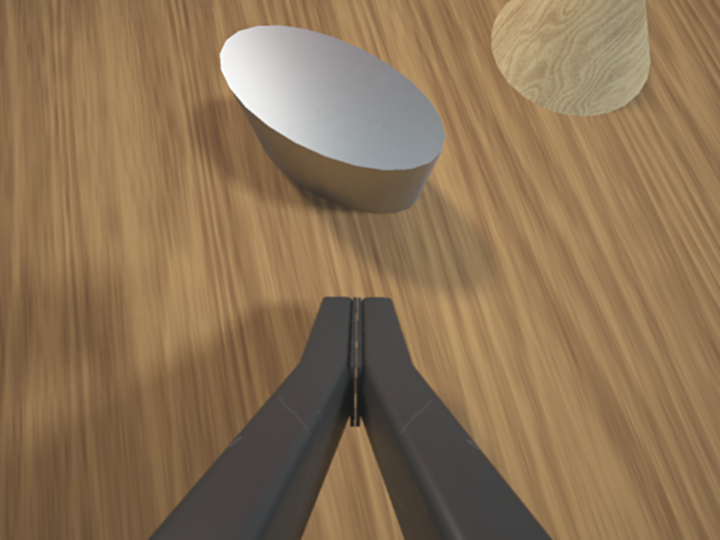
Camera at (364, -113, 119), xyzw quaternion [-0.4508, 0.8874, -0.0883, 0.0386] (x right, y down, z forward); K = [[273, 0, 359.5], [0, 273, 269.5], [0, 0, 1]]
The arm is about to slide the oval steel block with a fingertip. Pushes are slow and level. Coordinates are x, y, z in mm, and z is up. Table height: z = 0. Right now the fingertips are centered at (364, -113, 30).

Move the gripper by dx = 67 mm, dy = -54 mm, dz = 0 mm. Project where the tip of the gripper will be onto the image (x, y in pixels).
(368, 93)

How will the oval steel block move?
It slides, and turns counterclockwise by about 35° (seen from above).
